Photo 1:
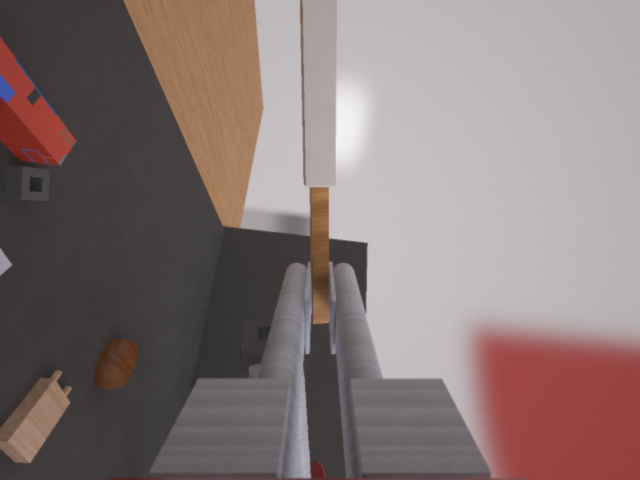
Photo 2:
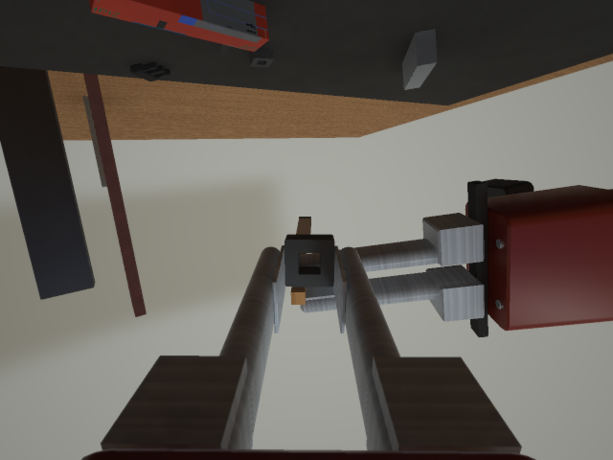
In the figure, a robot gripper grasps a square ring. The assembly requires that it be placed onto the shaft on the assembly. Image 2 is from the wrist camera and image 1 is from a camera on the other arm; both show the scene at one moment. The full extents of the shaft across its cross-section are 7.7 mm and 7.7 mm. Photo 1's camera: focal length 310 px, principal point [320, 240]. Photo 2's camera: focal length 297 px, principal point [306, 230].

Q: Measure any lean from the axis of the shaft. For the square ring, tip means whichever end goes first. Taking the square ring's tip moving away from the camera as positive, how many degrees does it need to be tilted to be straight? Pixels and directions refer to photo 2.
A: -2°

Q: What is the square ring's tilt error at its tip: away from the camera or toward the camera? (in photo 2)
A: The tip is off by 2° away from the camera.

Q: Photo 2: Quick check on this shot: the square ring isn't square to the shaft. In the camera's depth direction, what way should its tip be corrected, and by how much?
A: Toward the camera, 2°

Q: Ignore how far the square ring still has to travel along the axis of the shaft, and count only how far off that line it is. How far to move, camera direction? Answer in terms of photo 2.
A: 25.3 mm away from the camera.

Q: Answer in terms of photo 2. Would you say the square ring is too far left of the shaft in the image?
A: No
